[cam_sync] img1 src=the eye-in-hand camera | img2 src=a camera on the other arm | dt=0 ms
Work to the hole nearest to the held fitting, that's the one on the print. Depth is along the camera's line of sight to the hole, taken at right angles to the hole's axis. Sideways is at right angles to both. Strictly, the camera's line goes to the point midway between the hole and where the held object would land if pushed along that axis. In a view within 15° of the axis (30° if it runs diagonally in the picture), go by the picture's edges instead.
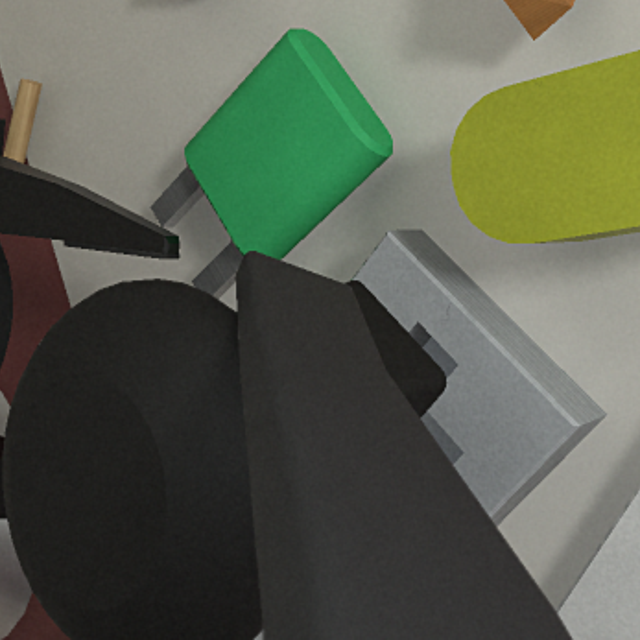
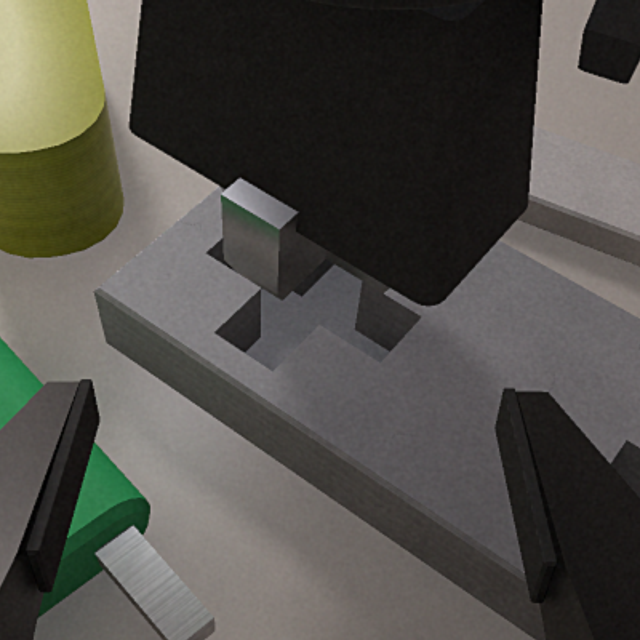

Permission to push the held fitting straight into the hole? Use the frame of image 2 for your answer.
Yes. It's lined up and straight, so slide it straight in.
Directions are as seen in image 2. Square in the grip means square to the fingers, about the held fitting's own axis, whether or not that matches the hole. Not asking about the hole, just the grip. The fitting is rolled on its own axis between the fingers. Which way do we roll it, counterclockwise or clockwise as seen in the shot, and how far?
Counterclockwise, 13°
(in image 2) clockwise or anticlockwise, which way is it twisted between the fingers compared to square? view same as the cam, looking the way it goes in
clockwise
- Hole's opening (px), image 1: [386, 403]
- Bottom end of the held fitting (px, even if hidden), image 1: [357, 415]
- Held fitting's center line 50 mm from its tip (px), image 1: [170, 467]
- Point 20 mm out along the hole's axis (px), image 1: [327, 419]
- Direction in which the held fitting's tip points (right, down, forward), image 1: [0.65, 0.01, 0.76]
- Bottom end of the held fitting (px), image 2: [319, 229]
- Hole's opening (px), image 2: [312, 284]
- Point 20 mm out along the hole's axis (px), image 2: [320, 184]
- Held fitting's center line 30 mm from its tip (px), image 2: [336, 37]
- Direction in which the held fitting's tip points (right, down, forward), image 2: [-0.05, 0.49, 0.87]
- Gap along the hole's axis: 11 mm
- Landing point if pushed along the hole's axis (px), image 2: [315, 281]
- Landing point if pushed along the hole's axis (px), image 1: [389, 407]
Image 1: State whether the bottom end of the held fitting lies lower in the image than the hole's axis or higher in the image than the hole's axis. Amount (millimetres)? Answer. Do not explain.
Lower, 1 mm
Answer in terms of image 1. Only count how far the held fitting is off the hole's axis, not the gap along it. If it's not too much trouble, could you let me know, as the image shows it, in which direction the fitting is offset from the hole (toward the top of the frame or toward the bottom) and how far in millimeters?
Toward the bottom of the frame, 1 mm
